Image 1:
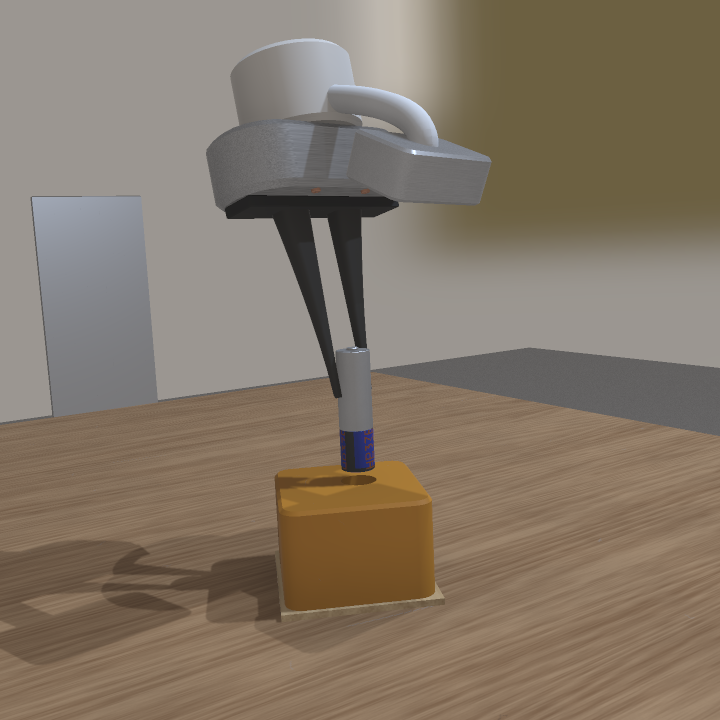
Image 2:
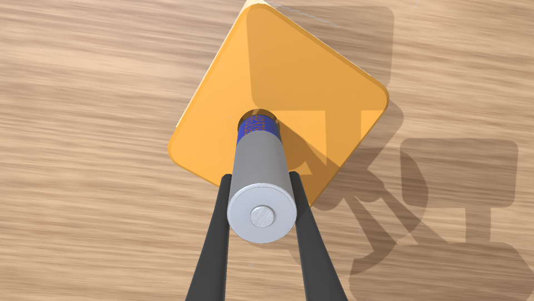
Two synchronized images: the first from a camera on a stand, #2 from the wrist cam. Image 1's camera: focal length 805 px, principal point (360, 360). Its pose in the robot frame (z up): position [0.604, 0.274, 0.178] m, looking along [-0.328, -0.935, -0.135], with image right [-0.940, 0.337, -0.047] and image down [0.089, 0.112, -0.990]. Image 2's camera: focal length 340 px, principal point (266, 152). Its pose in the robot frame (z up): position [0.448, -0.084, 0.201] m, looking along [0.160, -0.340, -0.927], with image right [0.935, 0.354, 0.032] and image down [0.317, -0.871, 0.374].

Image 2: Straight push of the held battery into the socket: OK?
Yes. It's lined up and straight, so guide it straight in.

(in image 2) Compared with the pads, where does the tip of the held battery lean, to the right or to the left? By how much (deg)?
0°
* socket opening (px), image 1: (358, 480)
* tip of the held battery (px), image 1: (358, 468)
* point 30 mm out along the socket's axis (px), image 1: (356, 426)
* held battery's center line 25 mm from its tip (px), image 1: (356, 423)
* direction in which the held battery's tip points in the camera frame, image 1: [0.05, 0.99, 0.14]
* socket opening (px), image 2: (258, 129)
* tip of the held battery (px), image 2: (259, 134)
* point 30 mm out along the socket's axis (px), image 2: (259, 154)
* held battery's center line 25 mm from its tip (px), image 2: (259, 156)
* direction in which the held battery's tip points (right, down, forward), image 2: [-0.03, -0.37, 0.93]
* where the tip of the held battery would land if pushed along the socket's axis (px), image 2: (258, 129)
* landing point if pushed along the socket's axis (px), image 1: (358, 480)

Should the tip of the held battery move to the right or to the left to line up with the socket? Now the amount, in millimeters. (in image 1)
0 mm
